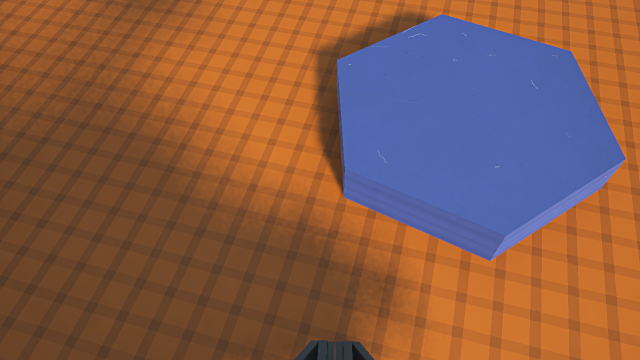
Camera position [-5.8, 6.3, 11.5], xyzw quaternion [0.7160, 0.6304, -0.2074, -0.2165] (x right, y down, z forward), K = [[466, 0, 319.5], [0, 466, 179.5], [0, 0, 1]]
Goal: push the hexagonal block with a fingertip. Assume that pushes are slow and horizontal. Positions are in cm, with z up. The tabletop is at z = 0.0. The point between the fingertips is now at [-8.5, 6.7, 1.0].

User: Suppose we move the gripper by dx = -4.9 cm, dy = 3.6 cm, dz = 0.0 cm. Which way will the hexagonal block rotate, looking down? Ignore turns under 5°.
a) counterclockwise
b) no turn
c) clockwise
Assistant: b

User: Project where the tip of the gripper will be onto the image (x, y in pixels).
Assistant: [437, 160]

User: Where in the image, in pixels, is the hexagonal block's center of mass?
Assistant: [462, 121]
